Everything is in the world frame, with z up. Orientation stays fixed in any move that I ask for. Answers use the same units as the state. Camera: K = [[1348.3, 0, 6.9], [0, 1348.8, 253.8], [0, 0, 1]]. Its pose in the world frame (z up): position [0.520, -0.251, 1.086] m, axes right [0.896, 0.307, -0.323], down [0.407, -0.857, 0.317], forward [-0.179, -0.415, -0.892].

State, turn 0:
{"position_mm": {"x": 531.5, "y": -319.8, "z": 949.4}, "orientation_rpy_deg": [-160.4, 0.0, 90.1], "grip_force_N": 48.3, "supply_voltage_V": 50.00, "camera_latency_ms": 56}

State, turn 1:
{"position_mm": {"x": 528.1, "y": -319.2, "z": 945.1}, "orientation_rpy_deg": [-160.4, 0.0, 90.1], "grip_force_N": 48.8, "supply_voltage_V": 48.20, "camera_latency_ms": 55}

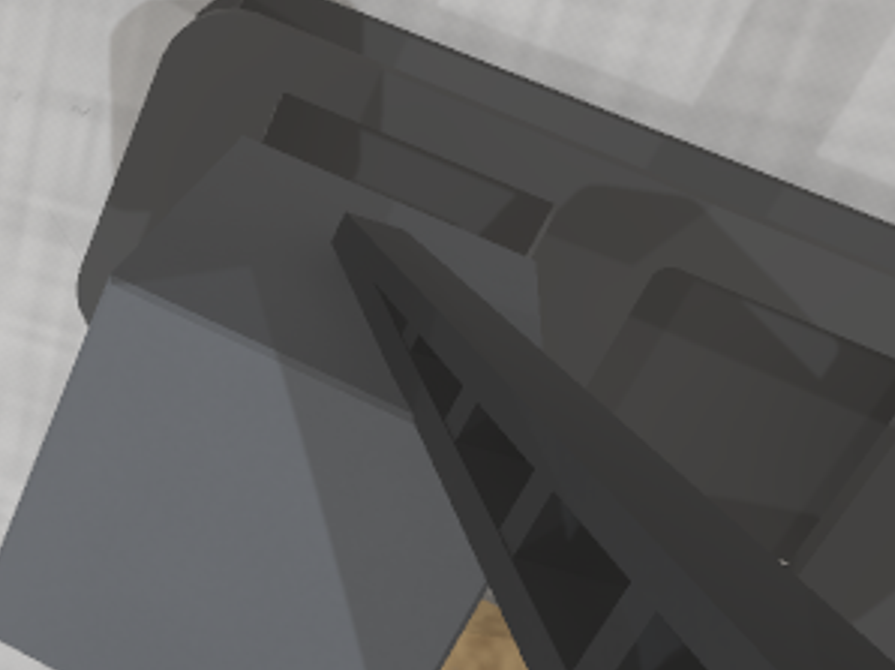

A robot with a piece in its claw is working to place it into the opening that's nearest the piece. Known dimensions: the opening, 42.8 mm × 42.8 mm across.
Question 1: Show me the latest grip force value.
48.8 N
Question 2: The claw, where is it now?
{"x": 528.1, "y": -319.2, "z": 945.1}
